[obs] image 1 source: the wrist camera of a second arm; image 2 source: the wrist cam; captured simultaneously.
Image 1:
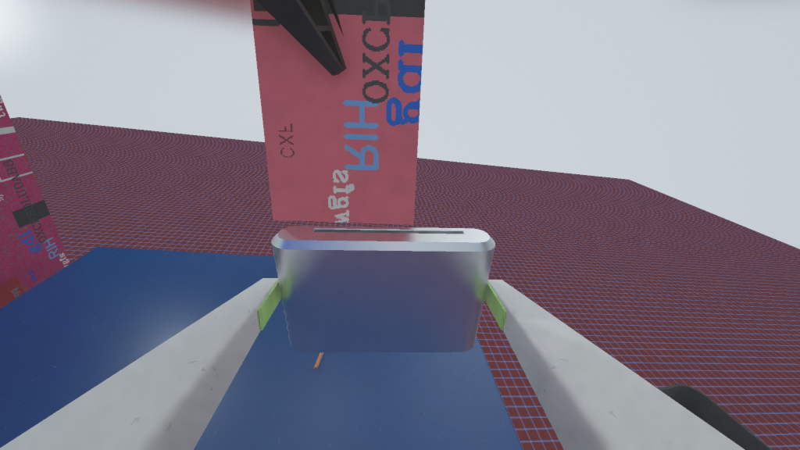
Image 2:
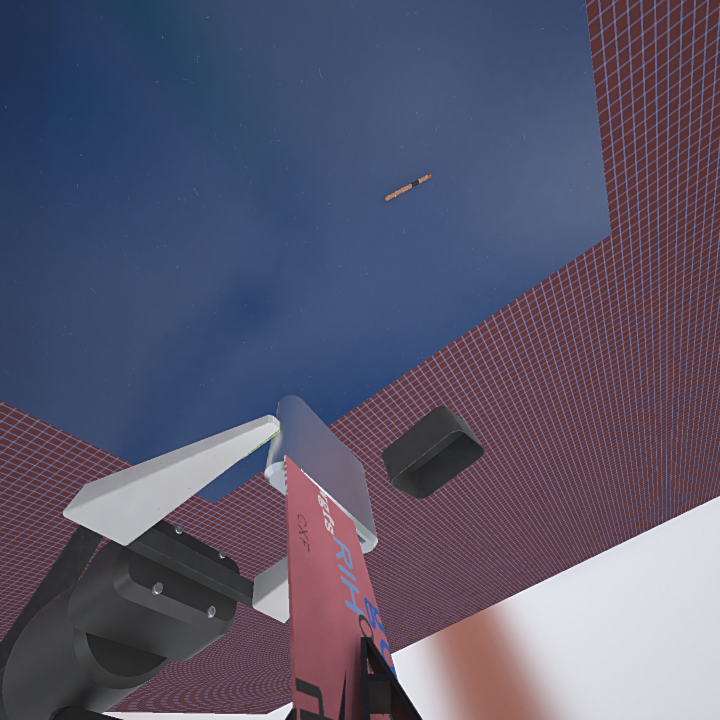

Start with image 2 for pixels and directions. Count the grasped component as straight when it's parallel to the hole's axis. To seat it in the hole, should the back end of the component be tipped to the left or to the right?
left

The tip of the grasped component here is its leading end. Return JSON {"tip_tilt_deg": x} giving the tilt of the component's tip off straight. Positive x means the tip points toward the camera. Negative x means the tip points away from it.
{"tip_tilt_deg": -4}

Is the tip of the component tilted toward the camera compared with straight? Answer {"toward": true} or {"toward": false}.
{"toward": false}

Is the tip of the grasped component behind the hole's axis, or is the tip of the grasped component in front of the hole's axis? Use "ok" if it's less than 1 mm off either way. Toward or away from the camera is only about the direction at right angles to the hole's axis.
In front

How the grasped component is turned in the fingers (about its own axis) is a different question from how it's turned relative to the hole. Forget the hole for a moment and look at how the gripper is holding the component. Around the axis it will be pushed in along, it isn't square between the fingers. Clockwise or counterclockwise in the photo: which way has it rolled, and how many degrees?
counterclockwise, 31 degrees

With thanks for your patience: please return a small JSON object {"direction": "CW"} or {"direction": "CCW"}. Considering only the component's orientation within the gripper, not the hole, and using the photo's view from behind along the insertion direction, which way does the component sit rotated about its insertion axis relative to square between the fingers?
{"direction": "CCW"}

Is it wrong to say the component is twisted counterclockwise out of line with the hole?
Yes

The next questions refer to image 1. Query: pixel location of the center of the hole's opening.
[389, 231]

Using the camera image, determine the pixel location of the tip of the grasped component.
[343, 222]

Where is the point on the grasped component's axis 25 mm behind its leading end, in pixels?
[342, 156]

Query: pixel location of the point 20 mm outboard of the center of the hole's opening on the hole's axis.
[390, 179]

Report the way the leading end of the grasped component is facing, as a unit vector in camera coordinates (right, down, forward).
[-0.03, 0.95, 0.32]

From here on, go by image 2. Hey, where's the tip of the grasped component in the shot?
[322, 491]

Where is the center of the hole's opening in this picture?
[333, 516]

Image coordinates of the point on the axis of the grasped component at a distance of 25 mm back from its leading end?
[332, 545]

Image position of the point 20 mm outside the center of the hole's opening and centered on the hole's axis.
[336, 562]

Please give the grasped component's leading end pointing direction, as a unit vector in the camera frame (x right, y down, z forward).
[-0.25, -0.37, 0.89]

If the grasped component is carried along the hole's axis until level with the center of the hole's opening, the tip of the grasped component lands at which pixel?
[322, 491]

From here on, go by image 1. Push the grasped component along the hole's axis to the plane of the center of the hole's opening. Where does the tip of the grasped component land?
[343, 222]
